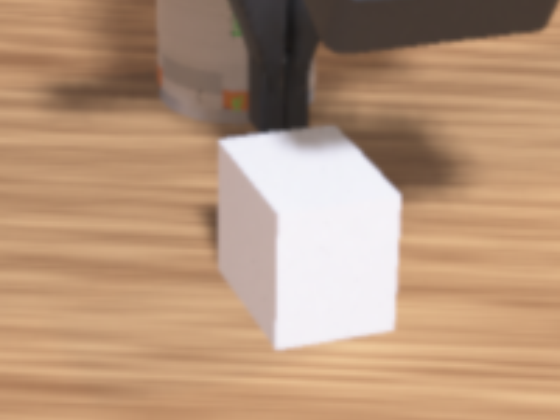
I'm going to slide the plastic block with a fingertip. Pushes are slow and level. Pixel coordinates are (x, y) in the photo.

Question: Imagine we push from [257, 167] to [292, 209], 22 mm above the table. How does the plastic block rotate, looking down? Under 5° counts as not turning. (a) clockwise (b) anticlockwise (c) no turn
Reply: c
